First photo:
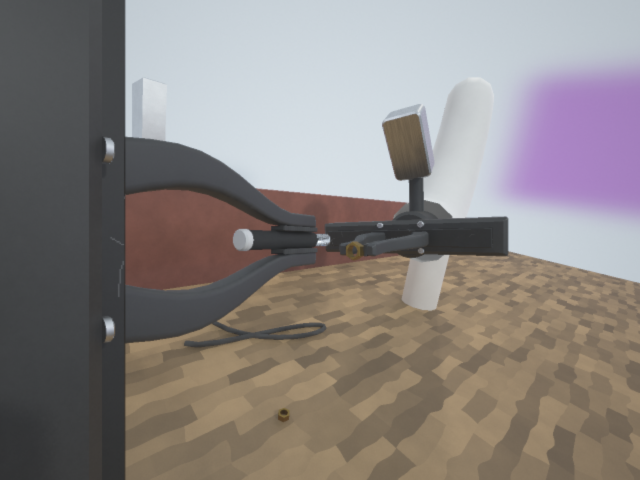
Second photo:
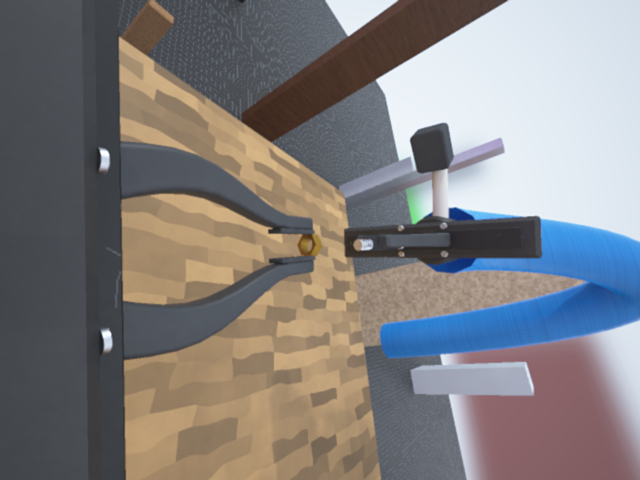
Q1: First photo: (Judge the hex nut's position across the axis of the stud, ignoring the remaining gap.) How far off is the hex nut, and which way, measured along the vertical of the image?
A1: 6.5 mm toward the bottom
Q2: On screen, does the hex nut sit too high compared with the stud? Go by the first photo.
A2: No
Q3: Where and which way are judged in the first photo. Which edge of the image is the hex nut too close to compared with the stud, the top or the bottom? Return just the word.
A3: bottom
